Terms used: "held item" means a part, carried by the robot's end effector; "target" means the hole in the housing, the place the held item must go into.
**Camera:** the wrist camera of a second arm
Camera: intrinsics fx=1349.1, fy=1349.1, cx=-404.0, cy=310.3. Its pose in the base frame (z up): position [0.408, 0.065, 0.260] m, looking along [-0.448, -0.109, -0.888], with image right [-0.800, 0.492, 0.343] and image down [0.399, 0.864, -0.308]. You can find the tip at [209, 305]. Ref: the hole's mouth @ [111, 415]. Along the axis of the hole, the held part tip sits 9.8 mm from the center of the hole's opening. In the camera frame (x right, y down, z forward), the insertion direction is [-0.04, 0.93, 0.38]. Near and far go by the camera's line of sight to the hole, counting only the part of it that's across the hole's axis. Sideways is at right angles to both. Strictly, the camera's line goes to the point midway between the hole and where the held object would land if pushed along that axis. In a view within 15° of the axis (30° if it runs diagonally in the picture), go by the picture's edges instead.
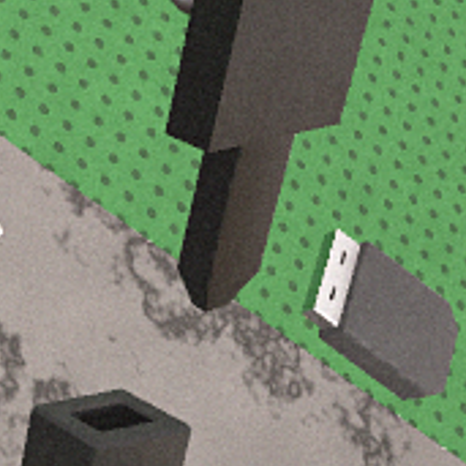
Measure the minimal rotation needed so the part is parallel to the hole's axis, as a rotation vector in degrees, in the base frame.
[4, -5, -4]
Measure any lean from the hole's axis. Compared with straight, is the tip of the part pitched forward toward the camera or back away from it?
The tip is pitched back away from the camera.
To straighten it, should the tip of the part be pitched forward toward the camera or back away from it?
The tip should be pitched forward toward the camera.
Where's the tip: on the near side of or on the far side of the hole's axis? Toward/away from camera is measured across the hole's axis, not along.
far side
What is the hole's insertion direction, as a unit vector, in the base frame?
[0.24, 0.74, -0.63]
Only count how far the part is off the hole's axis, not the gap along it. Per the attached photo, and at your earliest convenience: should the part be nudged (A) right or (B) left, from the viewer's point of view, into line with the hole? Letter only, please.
B
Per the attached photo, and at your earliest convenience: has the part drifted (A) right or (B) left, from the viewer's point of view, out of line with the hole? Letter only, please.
A
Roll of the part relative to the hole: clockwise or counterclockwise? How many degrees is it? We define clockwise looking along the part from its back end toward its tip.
0 degrees
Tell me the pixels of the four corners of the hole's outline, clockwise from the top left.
[67, 411], [121, 400], [156, 419], [100, 430]
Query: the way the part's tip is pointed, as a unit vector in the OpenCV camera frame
[0.00, 0.88, 0.48]
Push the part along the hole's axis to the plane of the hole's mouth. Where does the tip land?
[187, 400]
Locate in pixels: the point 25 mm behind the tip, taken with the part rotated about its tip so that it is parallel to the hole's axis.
[271, 35]
